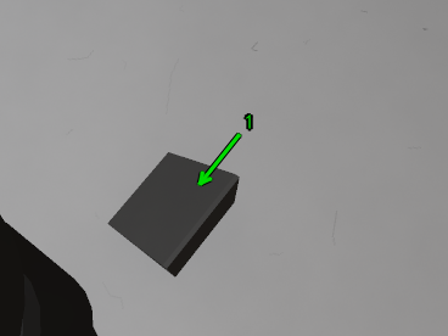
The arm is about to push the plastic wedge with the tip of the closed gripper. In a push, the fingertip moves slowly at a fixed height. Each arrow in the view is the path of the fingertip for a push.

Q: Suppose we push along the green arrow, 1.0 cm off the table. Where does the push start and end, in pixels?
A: From [238, 135] to [200, 183]

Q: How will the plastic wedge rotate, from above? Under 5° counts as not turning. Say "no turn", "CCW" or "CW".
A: no turn
